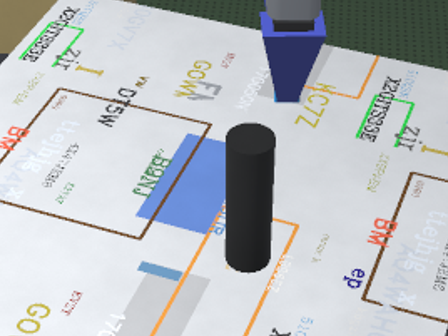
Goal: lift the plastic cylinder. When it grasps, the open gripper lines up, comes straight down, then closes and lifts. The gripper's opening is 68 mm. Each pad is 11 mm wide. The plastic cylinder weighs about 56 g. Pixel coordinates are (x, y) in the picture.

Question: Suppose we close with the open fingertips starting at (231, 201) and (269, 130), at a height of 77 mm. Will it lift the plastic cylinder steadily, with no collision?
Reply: Yes.
